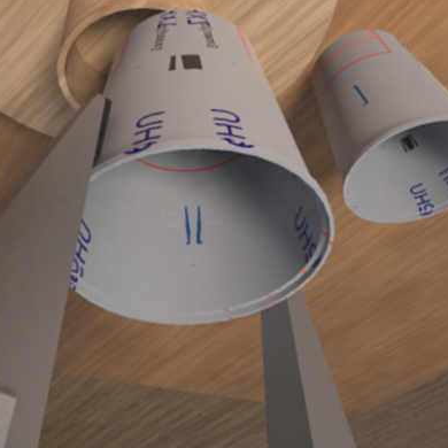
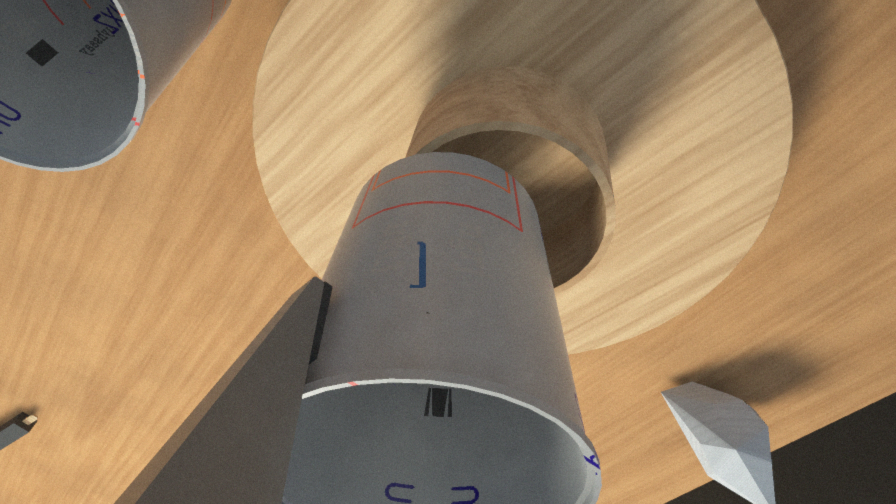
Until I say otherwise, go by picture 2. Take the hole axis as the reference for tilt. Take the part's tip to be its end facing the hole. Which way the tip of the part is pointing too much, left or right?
It points too much to the left.

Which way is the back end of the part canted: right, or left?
It's canted right.

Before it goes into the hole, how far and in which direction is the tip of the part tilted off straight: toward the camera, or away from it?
3° toward the camera

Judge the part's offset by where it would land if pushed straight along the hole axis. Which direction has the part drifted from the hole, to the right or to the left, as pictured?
It has drifted to the left.

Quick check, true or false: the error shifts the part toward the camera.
False

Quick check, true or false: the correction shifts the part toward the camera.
True

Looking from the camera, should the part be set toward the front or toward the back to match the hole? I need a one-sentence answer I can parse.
It should be set toward the front.
